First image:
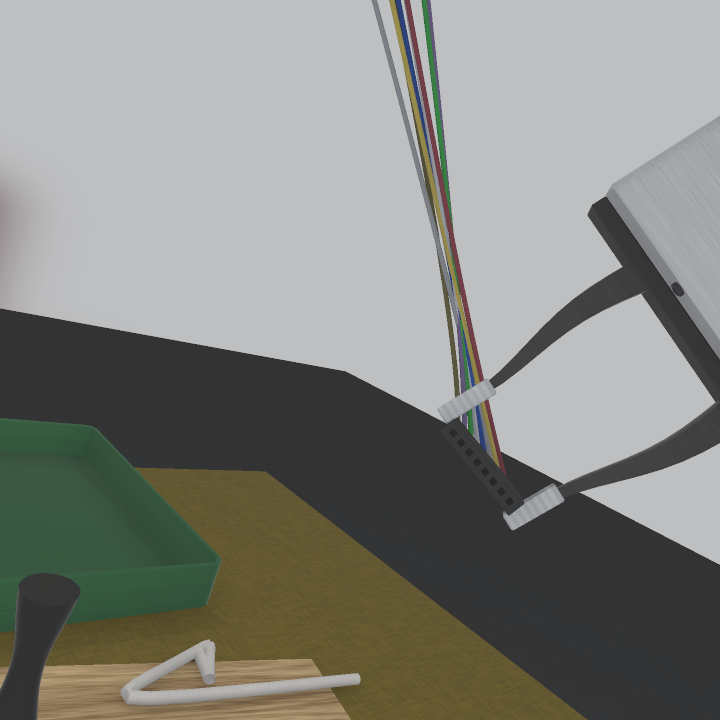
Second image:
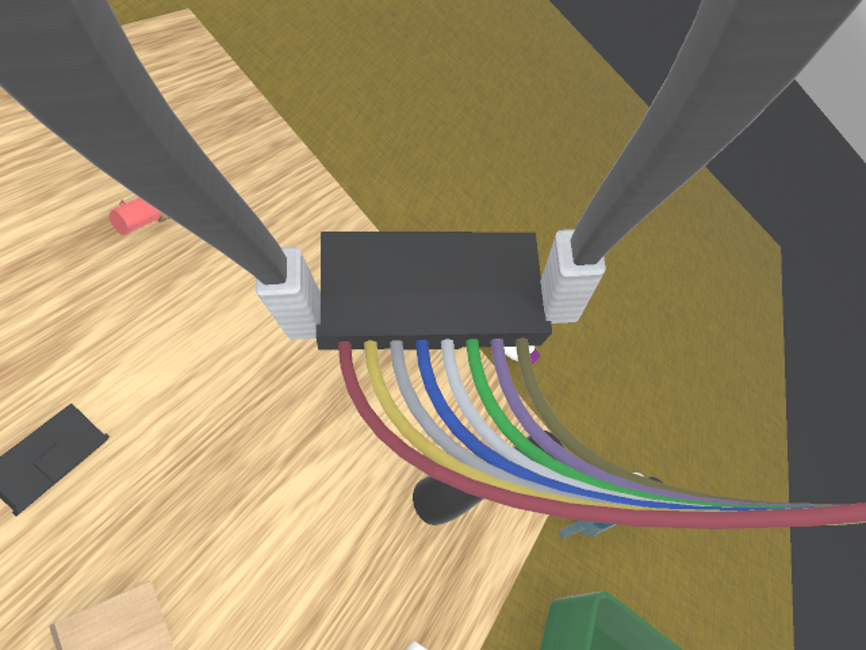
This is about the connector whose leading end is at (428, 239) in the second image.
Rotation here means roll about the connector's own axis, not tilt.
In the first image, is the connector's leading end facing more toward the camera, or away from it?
toward
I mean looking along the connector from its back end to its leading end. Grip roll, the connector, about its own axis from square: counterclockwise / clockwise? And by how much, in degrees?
clockwise, 8°
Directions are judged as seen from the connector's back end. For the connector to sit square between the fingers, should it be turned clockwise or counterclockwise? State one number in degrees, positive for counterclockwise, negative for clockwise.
8
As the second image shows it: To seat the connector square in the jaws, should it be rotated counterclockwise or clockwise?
counterclockwise
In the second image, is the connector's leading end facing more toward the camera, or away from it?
away
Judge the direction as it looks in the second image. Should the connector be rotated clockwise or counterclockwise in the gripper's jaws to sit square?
counterclockwise
